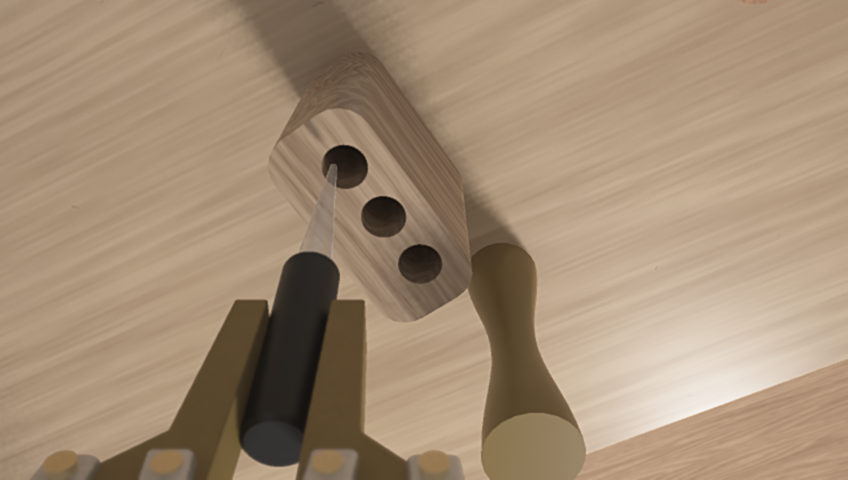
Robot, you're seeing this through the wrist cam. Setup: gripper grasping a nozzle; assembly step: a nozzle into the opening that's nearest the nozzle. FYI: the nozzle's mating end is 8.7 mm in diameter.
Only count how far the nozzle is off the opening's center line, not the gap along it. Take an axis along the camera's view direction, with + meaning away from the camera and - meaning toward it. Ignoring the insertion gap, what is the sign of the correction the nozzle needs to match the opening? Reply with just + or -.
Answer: +
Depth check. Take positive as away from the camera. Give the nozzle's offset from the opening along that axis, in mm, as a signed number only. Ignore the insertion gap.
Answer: -1.3
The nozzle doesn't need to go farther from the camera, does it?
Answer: Yes, it does.
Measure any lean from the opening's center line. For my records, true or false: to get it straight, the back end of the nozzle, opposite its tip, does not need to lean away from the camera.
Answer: True
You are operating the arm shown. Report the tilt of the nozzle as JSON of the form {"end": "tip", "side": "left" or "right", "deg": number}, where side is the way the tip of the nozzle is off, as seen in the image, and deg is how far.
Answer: {"end": "tip", "side": "left", "deg": 2.6}
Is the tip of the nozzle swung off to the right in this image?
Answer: No.
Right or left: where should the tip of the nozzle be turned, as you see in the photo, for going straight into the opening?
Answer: right
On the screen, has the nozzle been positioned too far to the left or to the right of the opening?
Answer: It has been positioned too far to the left.
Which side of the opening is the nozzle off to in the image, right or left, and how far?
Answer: Left, 3.0 mm
